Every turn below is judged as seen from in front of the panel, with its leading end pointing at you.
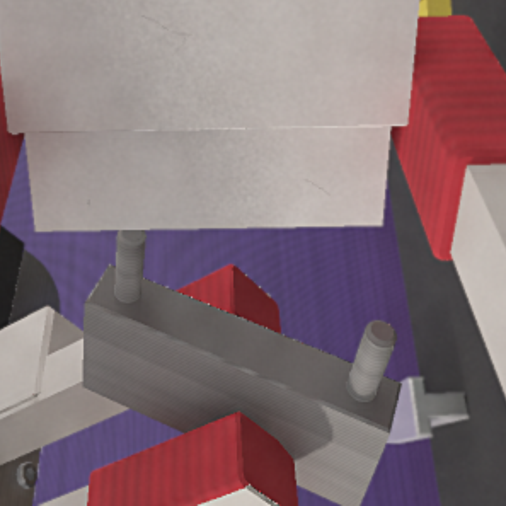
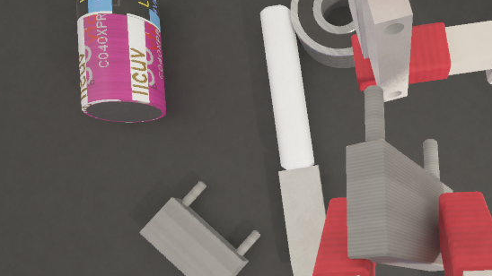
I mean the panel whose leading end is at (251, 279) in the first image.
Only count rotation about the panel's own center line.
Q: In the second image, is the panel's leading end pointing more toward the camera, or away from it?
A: away

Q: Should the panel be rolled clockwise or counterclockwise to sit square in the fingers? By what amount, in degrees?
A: 23° counterclockwise

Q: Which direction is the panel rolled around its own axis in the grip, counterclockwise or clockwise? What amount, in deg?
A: 23° clockwise
